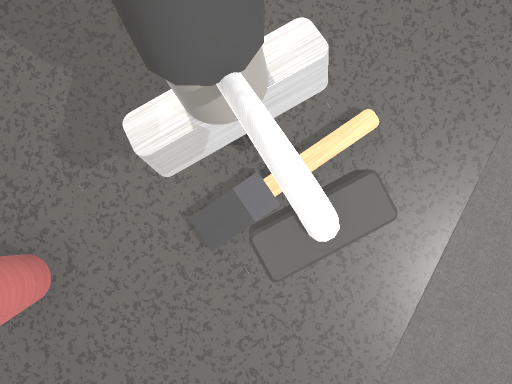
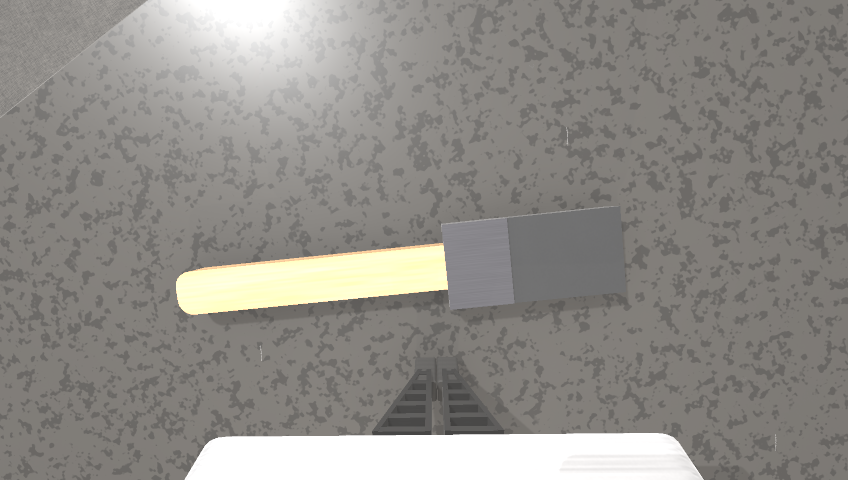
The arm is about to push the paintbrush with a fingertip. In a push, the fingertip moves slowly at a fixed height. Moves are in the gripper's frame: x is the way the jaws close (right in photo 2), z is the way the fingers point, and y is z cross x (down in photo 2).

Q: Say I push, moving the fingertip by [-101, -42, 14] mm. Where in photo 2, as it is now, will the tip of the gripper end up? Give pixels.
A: [200, 270]

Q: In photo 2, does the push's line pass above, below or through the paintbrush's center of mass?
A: Below it

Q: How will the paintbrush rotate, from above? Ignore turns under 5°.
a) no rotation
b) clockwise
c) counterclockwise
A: b
